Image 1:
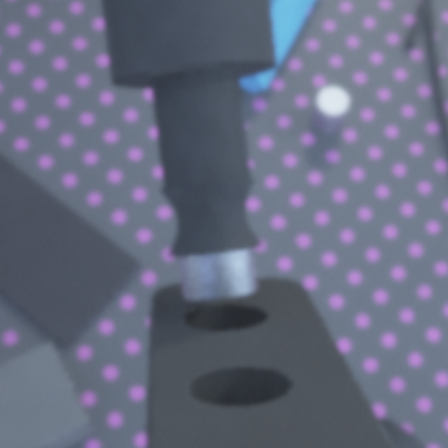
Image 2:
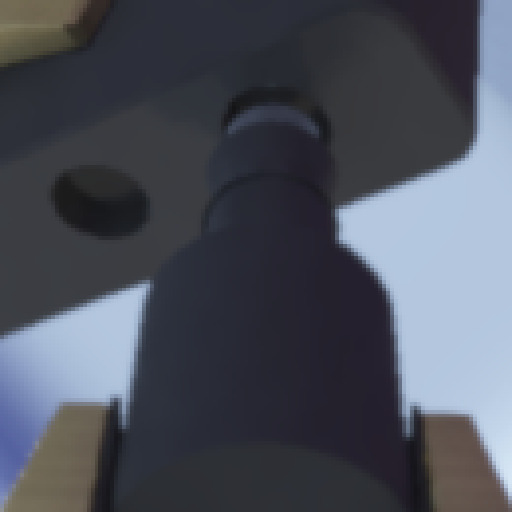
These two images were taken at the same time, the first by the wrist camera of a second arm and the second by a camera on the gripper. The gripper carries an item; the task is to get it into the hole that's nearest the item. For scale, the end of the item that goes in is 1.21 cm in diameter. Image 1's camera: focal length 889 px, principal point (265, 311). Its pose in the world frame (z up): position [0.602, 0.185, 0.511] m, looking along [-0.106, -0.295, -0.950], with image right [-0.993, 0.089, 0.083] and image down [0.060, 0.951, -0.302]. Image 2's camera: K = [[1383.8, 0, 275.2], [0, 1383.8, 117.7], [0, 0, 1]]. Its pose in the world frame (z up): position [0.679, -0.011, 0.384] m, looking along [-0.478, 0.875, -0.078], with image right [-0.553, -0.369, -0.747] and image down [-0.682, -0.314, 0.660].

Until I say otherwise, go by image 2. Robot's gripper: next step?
Tilt the item's back end 5 deg left and 10 deg away from the camera, pivoting on its tip. Shift the item 0.6 mm away from the camera. Then slide it straight in.
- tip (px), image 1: (220, 294)
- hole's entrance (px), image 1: (224, 316)
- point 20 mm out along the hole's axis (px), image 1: (220, 196)
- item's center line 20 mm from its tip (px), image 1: (206, 172)
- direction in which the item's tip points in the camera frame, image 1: [0.11, 0.98, 0.14]
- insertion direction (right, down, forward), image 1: [0.02, 0.95, 0.31]
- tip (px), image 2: (272, 144)
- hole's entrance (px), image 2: (276, 129)
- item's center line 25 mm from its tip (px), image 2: (269, 266)
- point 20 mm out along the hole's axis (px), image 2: (253, 240)
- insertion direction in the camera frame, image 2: [0.13, -0.64, 0.76]
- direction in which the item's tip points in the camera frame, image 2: [0.01, -0.52, 0.86]
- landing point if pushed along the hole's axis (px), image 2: (276, 125)
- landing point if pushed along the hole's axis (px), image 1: (221, 316)

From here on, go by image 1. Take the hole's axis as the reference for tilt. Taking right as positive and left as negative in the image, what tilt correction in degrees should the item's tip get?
-4°

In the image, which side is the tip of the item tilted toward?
Right
